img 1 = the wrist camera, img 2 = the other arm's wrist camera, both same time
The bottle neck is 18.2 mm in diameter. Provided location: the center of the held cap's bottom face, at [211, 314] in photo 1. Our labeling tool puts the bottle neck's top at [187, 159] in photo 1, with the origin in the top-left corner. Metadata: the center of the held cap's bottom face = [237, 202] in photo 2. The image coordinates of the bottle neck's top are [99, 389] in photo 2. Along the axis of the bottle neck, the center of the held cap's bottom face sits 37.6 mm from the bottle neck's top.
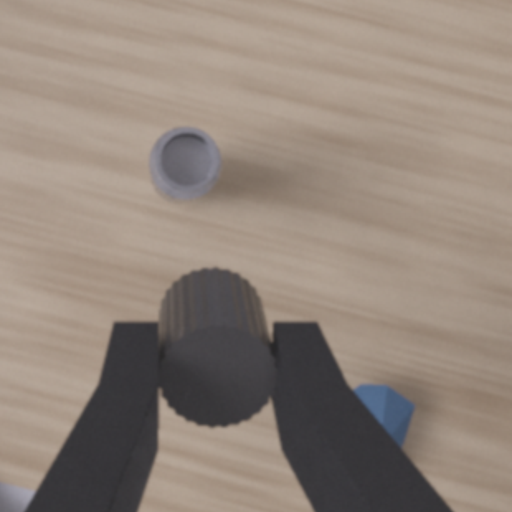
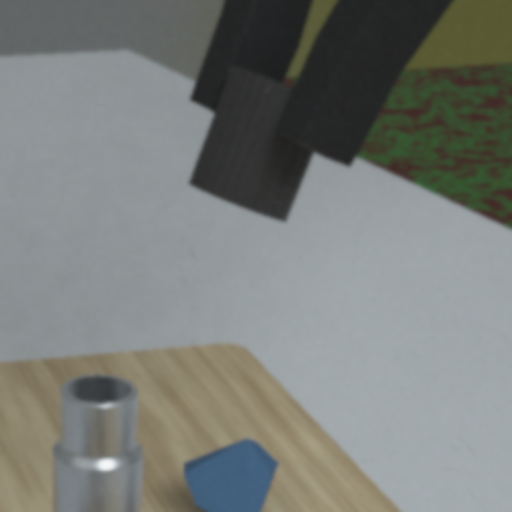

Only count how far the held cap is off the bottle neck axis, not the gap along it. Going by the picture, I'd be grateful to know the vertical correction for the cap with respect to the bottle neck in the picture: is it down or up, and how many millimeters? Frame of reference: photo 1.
Up, 38.9 mm

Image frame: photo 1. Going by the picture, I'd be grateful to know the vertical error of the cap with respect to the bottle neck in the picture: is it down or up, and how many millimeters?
Down, 38.9 mm

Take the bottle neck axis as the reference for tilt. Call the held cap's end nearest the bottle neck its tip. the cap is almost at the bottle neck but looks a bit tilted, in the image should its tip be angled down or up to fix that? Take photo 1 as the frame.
its tip should be angled down.

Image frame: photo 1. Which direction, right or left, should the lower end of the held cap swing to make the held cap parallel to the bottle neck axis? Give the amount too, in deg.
1° left

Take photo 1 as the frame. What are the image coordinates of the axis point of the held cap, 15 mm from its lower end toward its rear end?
[214, 347]

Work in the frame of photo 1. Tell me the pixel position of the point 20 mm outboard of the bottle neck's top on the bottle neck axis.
[190, 153]

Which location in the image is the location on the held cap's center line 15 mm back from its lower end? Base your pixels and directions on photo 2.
[261, 138]

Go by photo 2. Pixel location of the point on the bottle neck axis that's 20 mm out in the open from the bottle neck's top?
[100, 307]

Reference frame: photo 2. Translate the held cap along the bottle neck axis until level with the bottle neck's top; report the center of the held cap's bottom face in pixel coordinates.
[226, 353]

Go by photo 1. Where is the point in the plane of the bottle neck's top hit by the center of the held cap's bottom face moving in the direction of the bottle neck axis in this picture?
[202, 298]
